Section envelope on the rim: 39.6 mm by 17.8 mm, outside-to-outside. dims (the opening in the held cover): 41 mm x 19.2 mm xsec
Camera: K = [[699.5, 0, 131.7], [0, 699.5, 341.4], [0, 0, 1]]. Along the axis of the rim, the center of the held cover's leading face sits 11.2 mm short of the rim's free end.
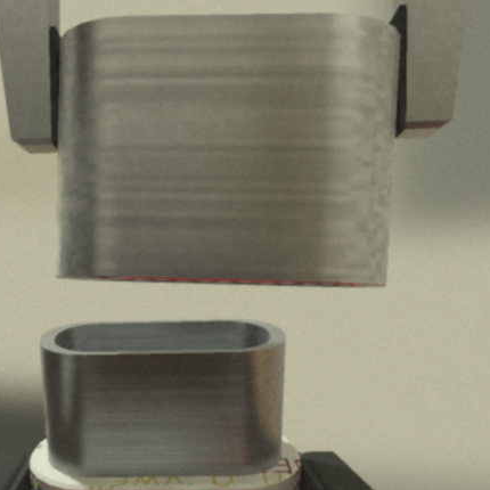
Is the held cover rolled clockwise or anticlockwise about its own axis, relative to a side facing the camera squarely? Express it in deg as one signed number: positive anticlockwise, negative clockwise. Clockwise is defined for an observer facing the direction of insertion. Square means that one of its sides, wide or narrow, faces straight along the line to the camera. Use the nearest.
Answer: 1

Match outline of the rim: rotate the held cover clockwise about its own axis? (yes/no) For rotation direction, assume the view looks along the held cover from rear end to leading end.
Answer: no

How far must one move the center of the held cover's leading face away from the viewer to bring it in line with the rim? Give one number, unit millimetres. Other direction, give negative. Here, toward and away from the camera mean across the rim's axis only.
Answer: 10.9

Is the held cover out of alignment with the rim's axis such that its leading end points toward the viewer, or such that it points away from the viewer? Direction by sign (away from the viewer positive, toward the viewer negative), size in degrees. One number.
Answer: -14

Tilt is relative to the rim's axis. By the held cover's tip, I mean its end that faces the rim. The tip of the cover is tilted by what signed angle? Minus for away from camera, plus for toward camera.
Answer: +14°

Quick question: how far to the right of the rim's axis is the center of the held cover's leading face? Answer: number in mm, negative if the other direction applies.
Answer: 8.3

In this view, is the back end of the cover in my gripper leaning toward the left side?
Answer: No
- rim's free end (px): [161, 335]
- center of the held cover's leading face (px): [216, 283]
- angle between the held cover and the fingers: 4°
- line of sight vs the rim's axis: 73°
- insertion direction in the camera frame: [0.03, 0.95, 0.31]
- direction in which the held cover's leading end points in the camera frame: [-0.03, 1.00, 0.07]
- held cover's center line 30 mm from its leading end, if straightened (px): [217, 54]
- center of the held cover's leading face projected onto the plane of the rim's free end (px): [215, 357]
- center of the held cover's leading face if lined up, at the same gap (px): [160, 267]
